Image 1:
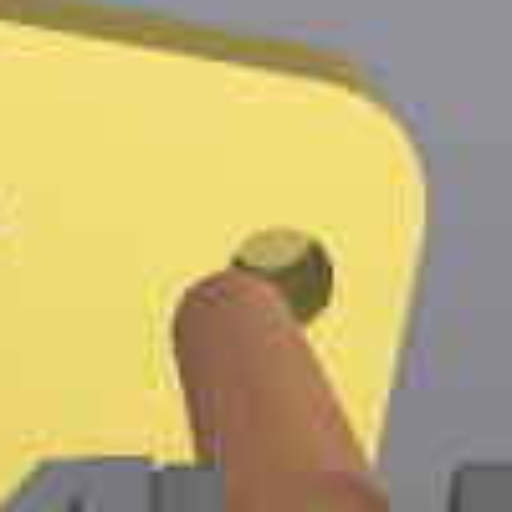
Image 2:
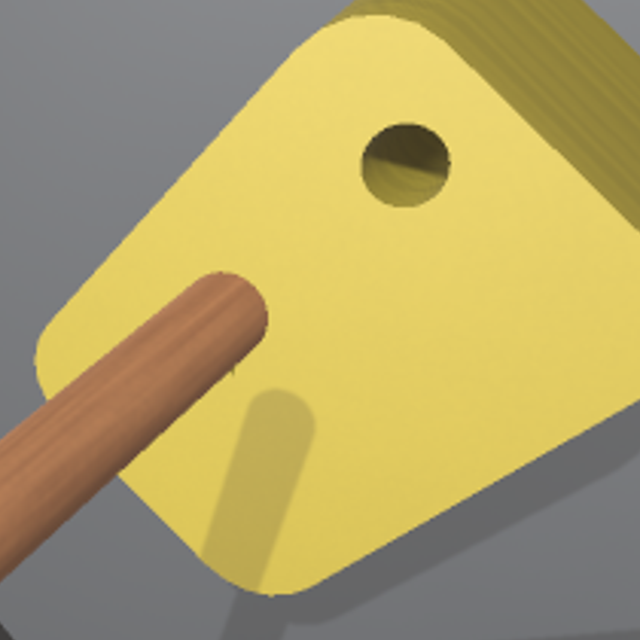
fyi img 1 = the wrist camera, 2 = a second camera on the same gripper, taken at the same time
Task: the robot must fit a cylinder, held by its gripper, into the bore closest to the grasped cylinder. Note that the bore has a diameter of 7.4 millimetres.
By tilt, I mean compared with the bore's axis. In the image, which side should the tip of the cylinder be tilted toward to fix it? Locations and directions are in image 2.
Left
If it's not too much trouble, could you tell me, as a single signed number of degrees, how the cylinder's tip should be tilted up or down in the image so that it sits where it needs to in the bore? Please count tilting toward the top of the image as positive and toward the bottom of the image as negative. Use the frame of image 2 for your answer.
+3°
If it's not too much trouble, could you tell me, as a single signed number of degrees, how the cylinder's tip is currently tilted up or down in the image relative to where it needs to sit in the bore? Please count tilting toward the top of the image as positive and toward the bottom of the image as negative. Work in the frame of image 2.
-3°
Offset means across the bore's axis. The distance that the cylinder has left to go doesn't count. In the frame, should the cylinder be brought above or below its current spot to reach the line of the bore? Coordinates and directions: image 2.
Above
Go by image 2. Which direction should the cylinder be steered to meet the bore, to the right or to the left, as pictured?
It should be steered to the right.
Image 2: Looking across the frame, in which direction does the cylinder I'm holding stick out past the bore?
To the left.
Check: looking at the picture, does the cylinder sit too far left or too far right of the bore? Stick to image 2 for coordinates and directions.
Too far left
